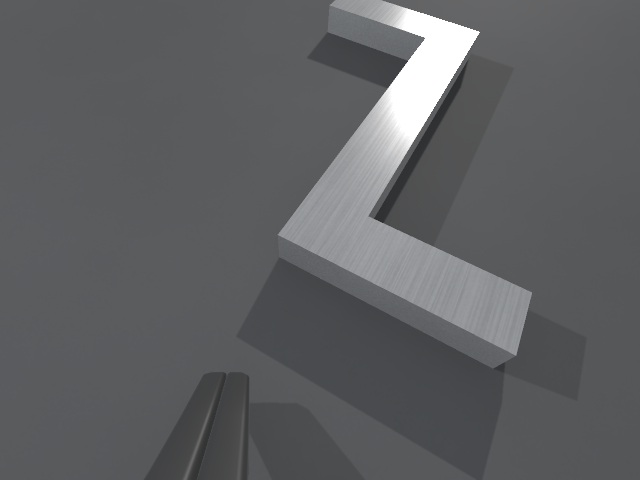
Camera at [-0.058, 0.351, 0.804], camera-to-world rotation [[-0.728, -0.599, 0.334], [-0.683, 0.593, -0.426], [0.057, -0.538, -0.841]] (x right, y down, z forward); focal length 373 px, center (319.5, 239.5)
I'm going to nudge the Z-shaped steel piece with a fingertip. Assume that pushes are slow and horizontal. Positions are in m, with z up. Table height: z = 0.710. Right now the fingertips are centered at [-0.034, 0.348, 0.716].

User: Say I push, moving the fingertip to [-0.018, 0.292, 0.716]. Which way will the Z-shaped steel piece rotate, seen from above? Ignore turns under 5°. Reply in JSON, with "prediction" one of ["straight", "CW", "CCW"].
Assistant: {"prediction": "straight"}

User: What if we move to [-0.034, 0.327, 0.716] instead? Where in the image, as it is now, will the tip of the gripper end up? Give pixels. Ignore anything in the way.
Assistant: [296, 315]

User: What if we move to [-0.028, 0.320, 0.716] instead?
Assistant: [296, 281]
